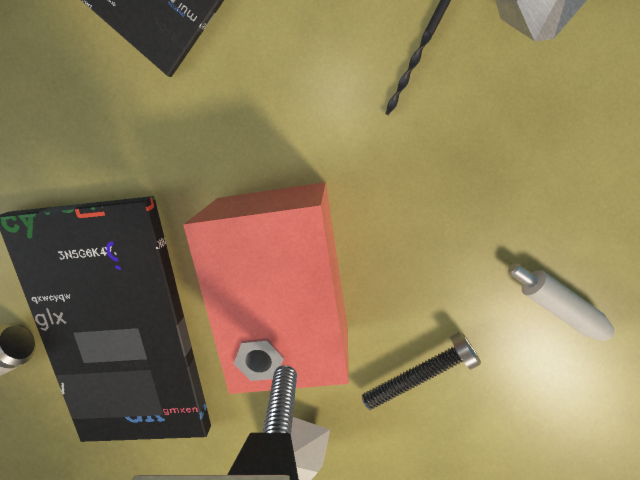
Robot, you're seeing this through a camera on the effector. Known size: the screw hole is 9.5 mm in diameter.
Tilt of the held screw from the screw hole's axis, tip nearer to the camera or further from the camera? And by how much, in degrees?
Nearer, 2°
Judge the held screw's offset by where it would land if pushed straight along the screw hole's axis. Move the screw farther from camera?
Yes
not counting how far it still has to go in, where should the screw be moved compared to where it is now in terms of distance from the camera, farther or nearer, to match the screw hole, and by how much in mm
farther, 4 mm
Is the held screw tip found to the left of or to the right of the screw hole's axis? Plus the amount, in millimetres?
Right, 10 mm
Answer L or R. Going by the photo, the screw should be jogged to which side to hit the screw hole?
L
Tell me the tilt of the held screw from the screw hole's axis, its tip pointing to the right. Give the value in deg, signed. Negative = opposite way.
-3
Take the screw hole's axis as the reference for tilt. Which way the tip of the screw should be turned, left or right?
It should be turned to the right.
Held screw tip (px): (285, 374)
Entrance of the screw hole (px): (258, 361)
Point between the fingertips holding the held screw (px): (271, 470)
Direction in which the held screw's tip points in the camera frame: [0.04, -0.37, 0.93]
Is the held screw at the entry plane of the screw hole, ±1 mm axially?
No
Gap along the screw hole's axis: 8 mm
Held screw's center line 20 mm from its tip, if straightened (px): (276, 418)
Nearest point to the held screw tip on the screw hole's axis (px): (253, 376)
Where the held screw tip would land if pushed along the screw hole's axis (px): (288, 359)
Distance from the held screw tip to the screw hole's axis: 11 mm
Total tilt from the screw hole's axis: 3°
